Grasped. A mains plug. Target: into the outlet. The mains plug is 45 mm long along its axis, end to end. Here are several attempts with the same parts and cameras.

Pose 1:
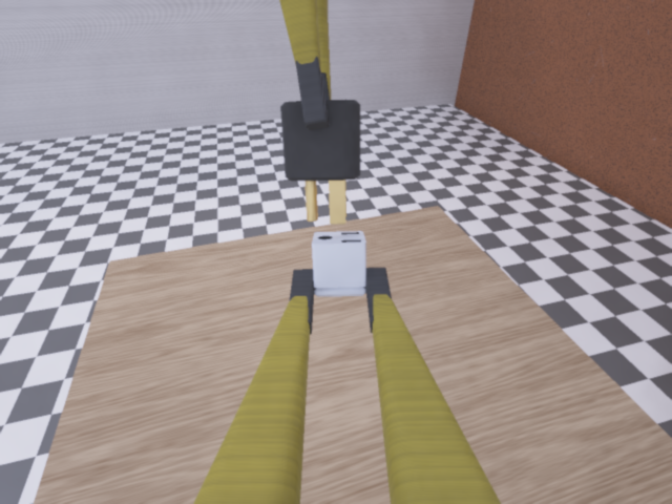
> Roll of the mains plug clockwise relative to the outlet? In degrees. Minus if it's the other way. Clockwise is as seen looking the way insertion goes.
2.9

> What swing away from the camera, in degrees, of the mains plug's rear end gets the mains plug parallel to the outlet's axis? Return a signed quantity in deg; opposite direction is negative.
0.0

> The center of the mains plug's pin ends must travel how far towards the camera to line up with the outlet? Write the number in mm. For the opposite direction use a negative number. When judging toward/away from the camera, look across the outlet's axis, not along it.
-2

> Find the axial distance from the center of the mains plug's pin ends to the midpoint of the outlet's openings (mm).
8

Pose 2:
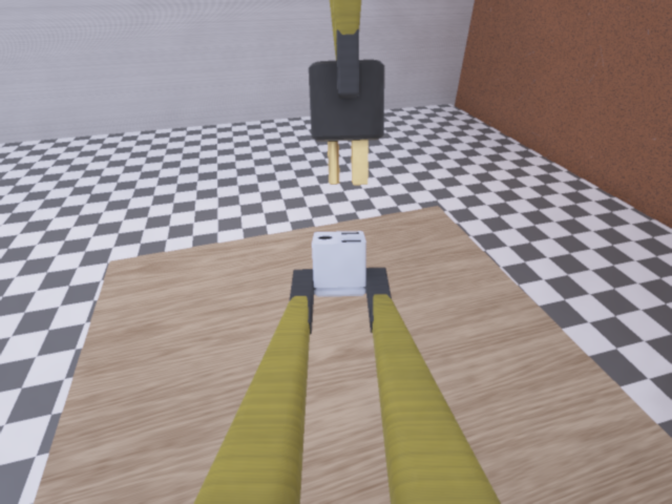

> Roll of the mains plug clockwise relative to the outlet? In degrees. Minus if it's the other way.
0.0

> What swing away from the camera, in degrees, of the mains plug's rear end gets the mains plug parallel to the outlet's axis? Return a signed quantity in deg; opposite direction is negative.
-1.6

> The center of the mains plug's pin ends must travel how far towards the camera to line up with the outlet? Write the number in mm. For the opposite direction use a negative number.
8

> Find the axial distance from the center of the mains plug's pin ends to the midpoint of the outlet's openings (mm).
22

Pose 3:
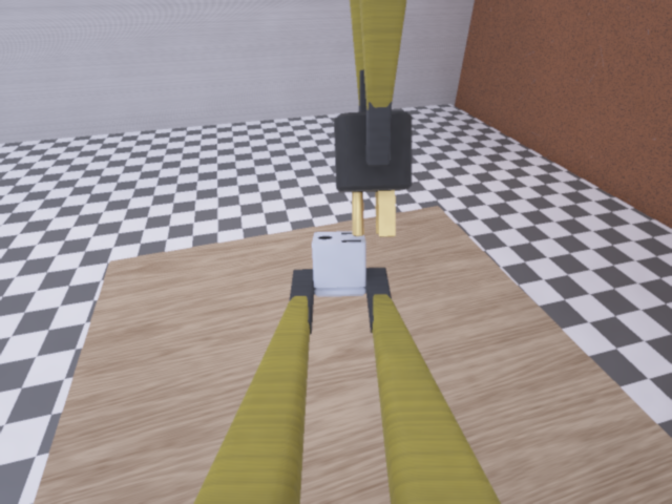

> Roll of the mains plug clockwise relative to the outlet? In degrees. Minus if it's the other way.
0.7

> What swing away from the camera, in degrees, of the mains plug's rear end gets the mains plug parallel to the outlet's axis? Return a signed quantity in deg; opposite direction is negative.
-9.7

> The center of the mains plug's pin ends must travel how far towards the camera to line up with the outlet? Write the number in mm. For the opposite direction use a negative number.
-6

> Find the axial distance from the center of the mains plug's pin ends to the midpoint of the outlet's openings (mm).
2

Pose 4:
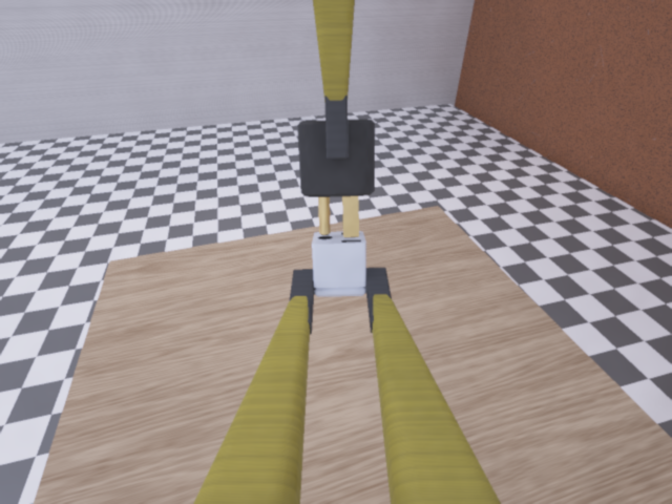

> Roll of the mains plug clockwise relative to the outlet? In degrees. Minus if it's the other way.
0.0

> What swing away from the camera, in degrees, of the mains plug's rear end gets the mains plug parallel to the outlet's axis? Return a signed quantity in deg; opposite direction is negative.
0.0

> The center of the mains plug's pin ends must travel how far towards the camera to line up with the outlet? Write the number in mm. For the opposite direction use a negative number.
0

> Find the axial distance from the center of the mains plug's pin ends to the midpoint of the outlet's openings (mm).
2

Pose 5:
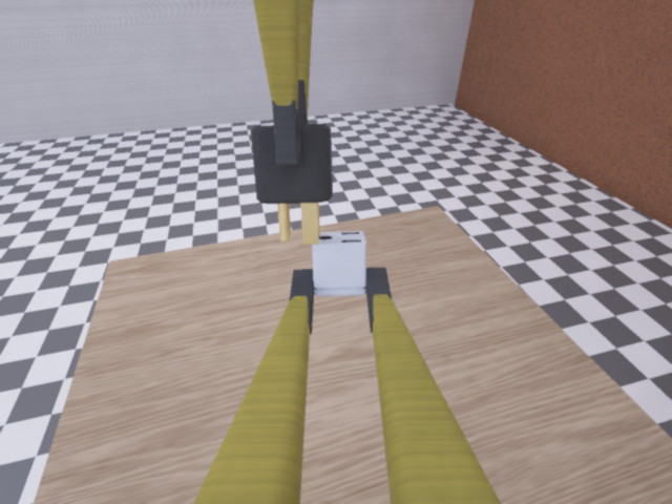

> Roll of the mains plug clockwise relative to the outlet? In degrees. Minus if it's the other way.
0.0

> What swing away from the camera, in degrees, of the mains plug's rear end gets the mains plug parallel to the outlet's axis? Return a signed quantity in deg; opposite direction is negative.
0.0

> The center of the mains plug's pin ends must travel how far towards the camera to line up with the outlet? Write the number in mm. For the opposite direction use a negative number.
-3

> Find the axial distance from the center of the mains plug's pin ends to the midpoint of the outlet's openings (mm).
0

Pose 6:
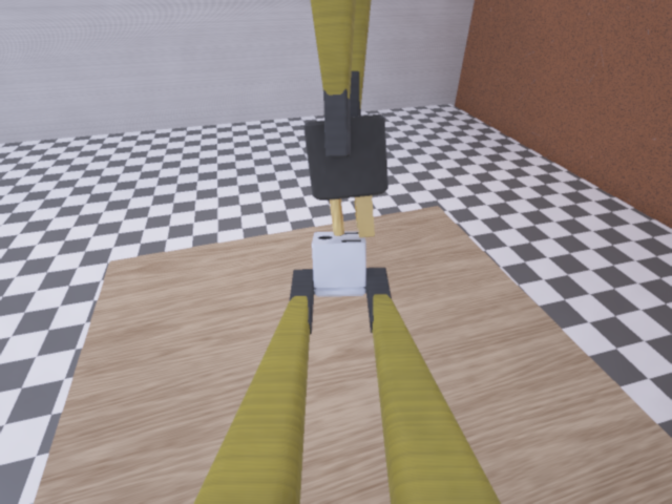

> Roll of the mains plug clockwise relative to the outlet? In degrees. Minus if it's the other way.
-0.8

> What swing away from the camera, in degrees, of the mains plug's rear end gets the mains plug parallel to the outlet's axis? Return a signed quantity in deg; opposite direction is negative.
3.1

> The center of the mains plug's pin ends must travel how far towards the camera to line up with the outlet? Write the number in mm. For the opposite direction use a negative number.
-4

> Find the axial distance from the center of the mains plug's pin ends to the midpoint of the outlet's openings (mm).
3

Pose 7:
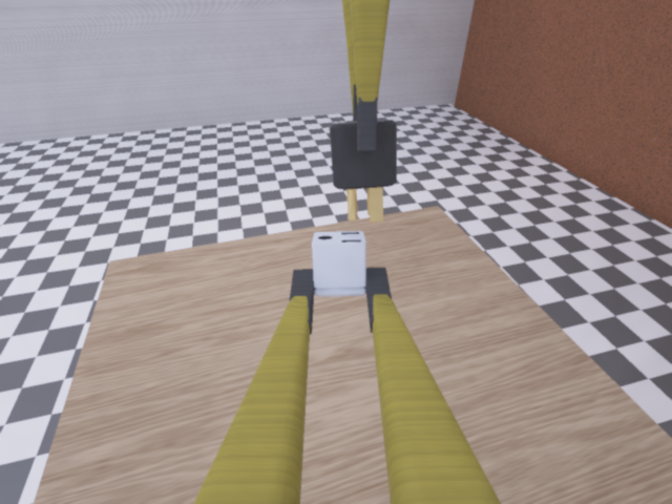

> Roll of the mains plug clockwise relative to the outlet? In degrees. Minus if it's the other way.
0.0

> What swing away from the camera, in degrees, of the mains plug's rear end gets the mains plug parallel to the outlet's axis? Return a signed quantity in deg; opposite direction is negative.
3.8

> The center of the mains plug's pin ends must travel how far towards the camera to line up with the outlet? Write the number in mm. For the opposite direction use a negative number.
25

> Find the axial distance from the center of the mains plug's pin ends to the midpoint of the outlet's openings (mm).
2

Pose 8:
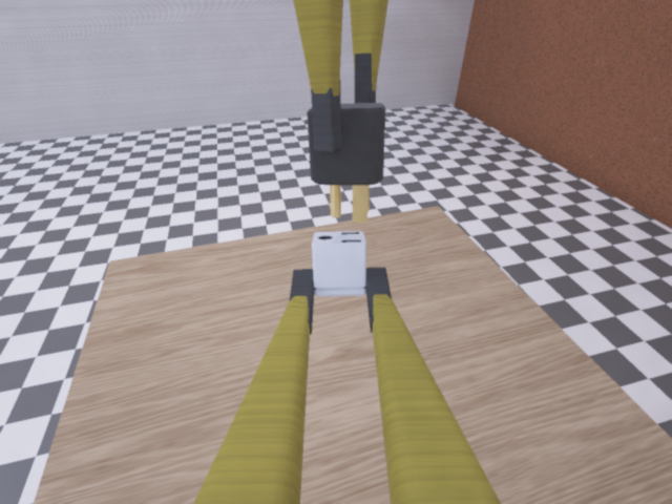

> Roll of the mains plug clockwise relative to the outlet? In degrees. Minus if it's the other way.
7.1

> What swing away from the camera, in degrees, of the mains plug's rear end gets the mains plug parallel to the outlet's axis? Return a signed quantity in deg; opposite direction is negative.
8.2

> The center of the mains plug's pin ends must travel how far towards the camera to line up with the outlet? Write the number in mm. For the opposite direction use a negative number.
6

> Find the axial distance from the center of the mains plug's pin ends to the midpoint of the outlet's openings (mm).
8
